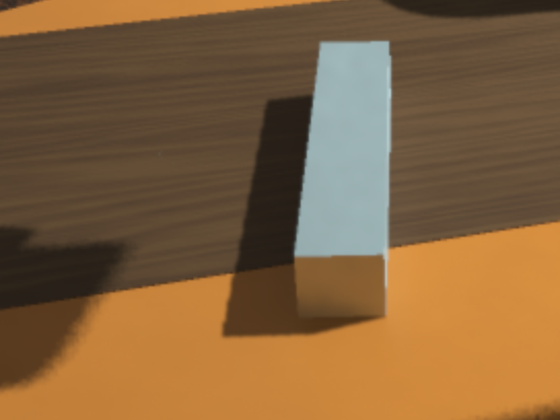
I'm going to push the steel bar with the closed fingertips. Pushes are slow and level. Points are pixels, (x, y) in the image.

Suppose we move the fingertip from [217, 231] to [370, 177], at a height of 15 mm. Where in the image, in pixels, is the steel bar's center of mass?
[349, 162]

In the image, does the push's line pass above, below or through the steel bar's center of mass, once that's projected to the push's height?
Below it

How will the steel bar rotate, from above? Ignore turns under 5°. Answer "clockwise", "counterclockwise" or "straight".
counterclockwise
